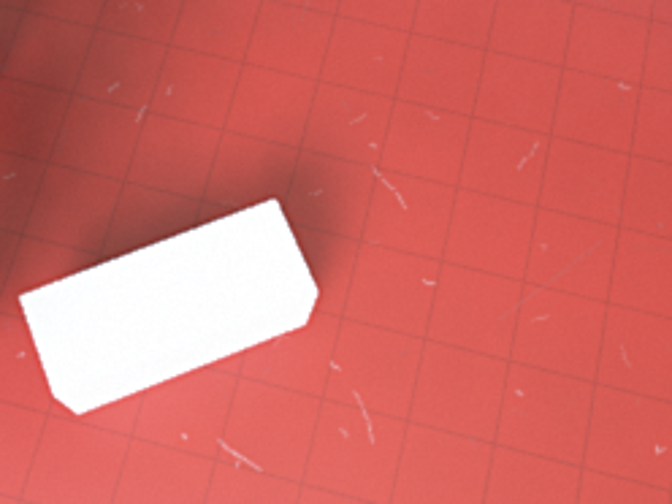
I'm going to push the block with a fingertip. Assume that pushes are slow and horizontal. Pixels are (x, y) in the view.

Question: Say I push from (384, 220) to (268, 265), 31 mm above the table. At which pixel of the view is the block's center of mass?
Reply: (172, 311)

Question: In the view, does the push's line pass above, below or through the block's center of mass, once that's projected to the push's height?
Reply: Through it

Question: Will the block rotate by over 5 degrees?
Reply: No.
